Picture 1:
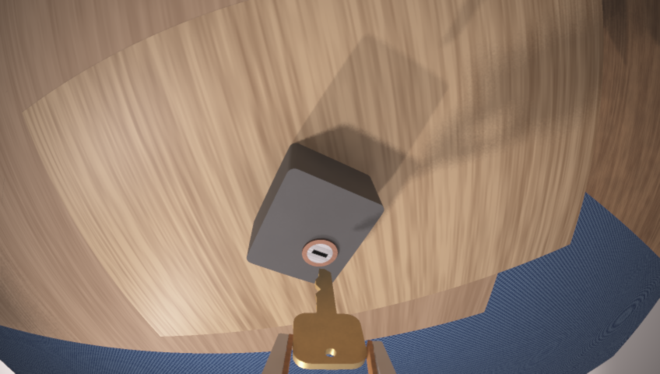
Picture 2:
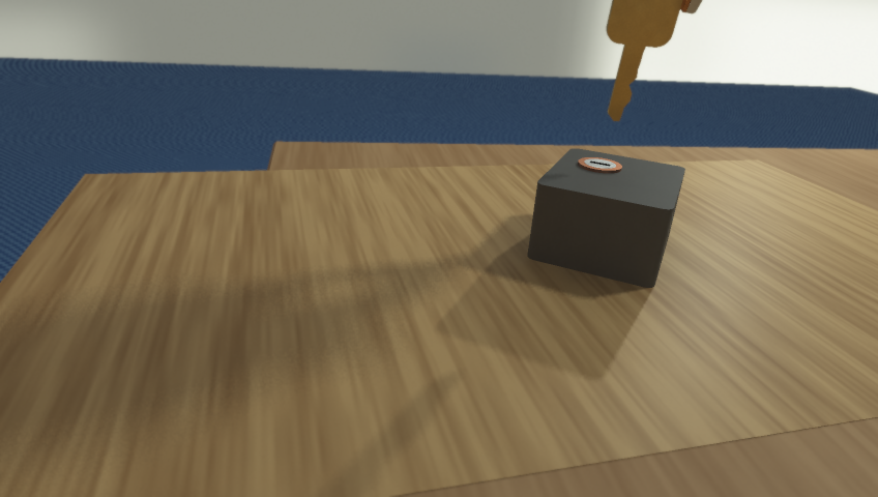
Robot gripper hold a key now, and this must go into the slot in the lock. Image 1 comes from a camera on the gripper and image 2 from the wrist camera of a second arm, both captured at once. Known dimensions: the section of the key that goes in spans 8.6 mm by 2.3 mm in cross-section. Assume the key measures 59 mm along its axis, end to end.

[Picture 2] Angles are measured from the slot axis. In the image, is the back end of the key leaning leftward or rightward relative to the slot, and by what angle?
Rightward, 4°
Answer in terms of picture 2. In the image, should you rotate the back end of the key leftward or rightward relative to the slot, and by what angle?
Leftward, 4°
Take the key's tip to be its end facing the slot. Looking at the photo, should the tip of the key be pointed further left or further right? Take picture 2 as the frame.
It should be pointed further right.
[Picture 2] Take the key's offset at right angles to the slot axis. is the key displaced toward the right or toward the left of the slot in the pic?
toward the right
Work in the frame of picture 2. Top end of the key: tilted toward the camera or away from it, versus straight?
Toward
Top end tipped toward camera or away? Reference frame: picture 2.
toward
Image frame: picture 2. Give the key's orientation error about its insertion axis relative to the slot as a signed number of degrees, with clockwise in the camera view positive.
-21°
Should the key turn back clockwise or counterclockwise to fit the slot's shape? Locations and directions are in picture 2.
clockwise
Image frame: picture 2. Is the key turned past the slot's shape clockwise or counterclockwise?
counterclockwise
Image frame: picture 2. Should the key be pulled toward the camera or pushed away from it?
pushed
